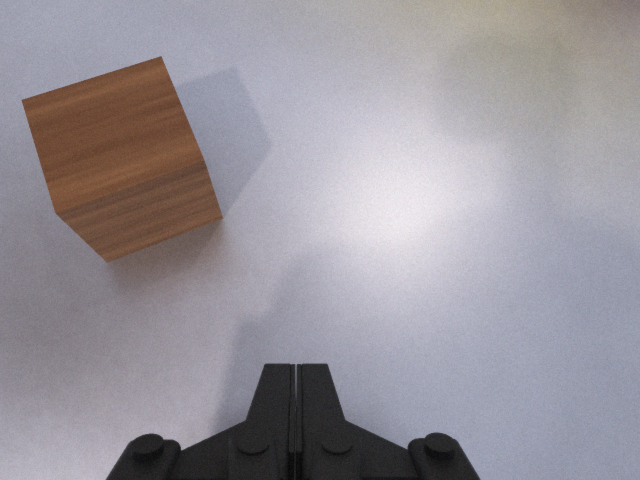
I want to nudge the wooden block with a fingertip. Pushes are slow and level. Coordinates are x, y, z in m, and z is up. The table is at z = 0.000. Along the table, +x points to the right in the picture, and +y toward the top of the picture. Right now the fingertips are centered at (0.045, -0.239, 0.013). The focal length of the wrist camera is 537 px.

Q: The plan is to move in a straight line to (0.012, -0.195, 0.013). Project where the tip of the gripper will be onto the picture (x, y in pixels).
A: (156, 202)

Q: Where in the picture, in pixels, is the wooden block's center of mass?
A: (132, 165)

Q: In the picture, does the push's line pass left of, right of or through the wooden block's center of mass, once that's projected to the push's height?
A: Through it

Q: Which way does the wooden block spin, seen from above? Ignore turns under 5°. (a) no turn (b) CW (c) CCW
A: a

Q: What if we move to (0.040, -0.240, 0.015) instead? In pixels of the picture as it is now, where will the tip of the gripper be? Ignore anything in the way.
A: (272, 407)

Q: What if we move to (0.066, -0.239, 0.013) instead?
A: (400, 401)

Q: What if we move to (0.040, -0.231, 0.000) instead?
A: (276, 369)

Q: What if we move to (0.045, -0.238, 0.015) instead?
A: (295, 397)
